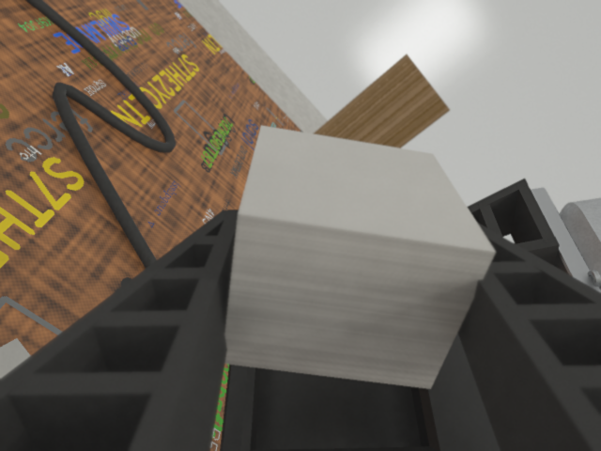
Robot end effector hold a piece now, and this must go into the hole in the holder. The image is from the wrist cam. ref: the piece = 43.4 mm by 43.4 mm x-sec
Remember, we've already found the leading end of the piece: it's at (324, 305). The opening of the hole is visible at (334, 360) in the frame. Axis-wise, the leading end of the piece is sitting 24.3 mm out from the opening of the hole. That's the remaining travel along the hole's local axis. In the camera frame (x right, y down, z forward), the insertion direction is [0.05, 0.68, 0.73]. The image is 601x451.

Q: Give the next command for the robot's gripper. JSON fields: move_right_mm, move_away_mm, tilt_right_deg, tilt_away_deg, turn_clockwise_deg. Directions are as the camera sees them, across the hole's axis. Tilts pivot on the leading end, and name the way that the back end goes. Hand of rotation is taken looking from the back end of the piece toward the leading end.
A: {"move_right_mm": 2.6, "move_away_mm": -2.6, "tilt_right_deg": -11, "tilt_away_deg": -17, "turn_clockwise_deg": -2}

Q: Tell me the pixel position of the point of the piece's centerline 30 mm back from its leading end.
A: (351, 198)

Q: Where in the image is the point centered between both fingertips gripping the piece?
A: (334, 224)

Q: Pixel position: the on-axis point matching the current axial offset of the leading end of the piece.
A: (334, 314)

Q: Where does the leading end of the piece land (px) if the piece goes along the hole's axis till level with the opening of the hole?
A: (325, 351)
